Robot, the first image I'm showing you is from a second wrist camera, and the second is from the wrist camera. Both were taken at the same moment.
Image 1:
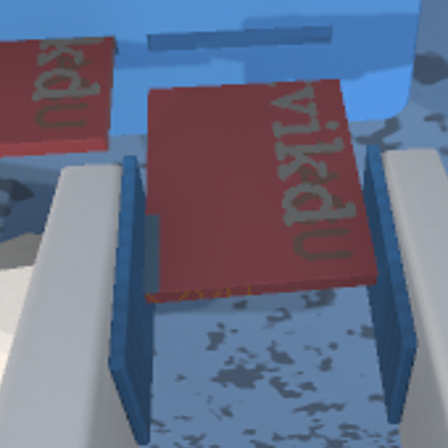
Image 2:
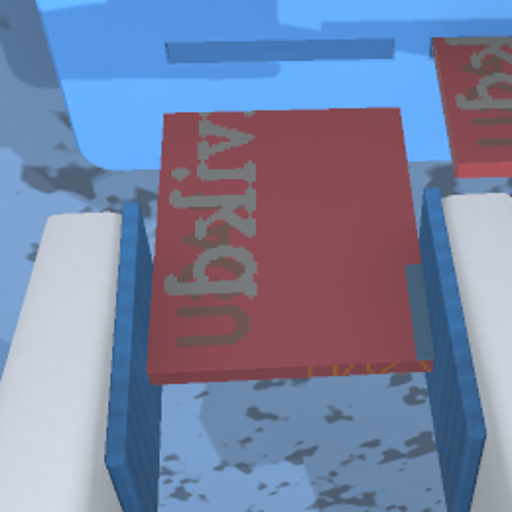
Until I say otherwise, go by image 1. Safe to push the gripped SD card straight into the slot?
Yes. It's lined up and straight, so push it straight in.
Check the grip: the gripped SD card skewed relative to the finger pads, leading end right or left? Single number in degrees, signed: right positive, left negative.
-1
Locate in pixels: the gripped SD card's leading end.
[245, 89]
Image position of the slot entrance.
[240, 39]
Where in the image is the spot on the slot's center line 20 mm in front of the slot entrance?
[250, 141]
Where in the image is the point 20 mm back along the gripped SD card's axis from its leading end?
[255, 204]
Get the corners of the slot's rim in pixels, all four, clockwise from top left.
[146, 35], [331, 27], [330, 43], [149, 52]
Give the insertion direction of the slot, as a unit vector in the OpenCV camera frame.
[-0.13, -0.78, 0.61]
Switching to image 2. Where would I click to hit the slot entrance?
[281, 52]
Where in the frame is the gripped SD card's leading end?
[283, 116]
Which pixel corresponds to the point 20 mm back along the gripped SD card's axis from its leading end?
[288, 264]
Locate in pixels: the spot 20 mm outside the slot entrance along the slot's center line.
[285, 183]
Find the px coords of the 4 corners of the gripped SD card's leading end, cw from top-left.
[163, 111], [399, 105], [398, 121], [166, 127]
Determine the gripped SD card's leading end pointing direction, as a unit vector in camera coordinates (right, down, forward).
[-0.09, -0.80, 0.59]
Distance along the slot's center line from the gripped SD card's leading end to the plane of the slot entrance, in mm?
10.4 mm
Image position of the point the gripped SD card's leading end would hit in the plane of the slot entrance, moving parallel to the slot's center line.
[281, 52]
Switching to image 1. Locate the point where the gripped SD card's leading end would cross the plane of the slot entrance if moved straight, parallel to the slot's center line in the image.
[240, 39]
